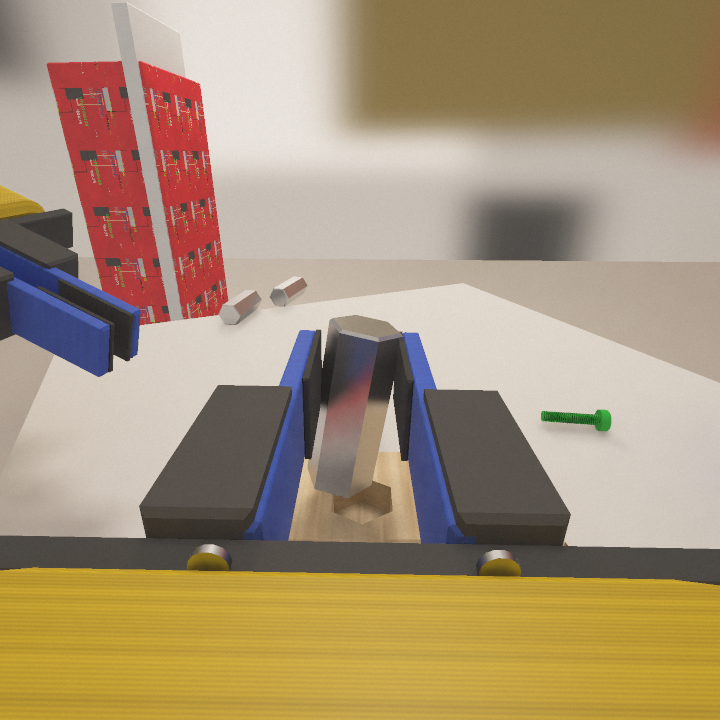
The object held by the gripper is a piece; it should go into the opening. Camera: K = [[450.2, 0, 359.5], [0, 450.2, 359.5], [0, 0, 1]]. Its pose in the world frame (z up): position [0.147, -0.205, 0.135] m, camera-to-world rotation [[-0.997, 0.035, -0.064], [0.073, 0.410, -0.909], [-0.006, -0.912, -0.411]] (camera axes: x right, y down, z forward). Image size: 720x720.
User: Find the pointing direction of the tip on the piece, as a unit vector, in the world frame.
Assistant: [0.18, 0.04, -0.98]
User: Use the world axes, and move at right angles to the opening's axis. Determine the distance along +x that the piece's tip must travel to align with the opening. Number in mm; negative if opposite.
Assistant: -7
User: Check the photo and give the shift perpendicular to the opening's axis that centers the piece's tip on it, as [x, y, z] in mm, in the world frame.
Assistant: [-7.2, 0.5, 0.0]
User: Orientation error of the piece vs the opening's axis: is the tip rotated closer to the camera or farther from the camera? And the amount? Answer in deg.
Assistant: Closer, 3°
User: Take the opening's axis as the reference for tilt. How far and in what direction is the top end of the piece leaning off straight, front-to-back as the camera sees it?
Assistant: 3° away from the camera
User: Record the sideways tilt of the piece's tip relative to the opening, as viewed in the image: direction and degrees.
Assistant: Left, 10°
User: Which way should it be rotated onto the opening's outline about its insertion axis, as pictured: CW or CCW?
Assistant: CW
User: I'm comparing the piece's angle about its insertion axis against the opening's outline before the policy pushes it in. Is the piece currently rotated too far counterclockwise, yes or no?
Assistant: Yes.
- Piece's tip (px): (338, 478)
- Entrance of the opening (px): (361, 498)
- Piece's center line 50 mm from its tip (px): (366, 327)
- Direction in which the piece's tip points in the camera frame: [-0.17, 0.92, 0.36]
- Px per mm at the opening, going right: 3.1
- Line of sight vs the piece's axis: 54°
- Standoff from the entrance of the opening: 8 mm
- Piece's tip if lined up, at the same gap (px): (361, 478)
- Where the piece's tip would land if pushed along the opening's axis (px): (339, 498)
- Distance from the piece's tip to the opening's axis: 7 mm
